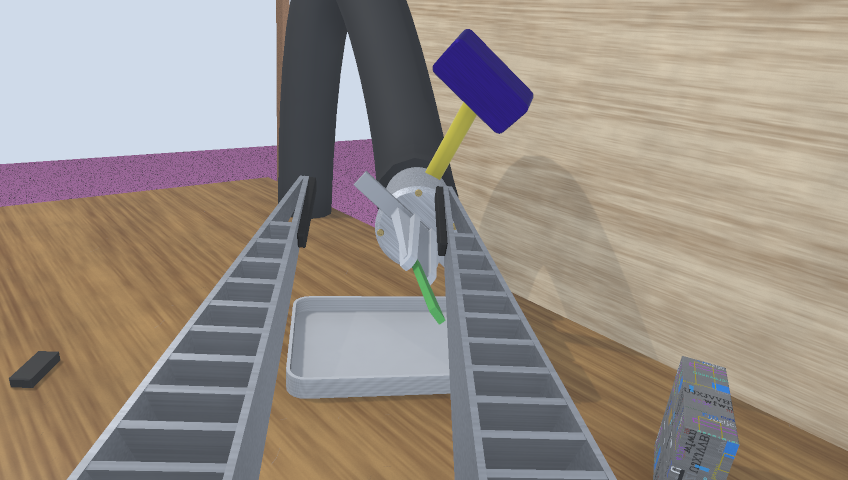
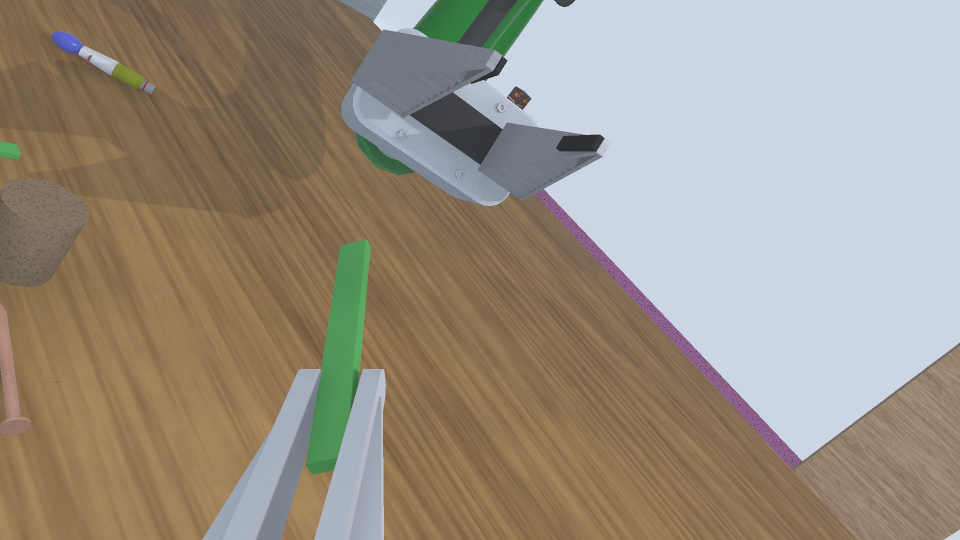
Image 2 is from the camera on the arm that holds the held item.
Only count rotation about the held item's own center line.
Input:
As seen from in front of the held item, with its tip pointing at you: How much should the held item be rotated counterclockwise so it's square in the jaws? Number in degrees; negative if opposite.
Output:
12.3

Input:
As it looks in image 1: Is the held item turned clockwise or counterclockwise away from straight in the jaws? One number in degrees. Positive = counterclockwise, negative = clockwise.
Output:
-12.3
